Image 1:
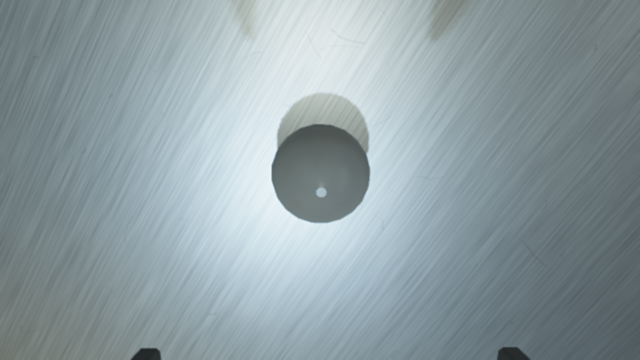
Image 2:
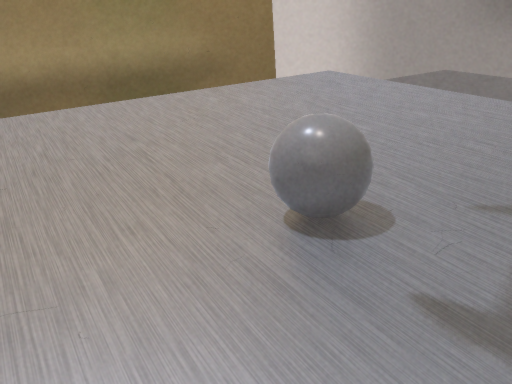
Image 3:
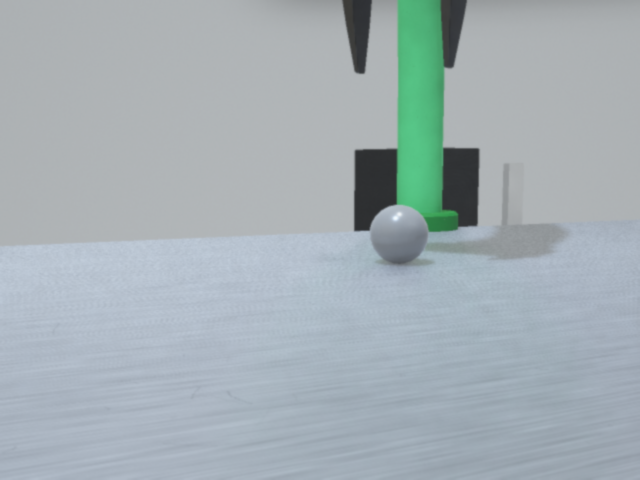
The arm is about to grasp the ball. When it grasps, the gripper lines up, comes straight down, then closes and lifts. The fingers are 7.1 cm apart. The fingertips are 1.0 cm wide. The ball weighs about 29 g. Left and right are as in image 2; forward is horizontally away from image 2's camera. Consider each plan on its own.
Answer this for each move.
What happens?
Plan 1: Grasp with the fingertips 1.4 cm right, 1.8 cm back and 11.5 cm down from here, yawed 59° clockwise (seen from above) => A finger catches its edge, and pushes it aside.
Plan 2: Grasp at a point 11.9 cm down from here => It's held firmly, and lifts cleanly.
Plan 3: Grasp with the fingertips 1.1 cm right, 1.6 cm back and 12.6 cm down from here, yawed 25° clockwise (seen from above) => It slips out as the fingers close.
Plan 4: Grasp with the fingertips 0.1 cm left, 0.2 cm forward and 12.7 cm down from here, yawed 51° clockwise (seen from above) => It's held firmly, and lifts cleanly.
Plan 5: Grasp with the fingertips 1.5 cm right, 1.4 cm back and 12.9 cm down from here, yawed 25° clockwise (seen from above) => It slips out as the fingers close.
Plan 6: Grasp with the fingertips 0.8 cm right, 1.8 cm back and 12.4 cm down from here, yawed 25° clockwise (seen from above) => A finger catches its edge, and pushes it aside.
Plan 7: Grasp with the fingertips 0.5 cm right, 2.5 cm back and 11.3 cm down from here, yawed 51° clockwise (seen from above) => The fingers miss it, and close on air.
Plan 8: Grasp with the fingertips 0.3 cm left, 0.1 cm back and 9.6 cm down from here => The fingers miss it, and close on air.
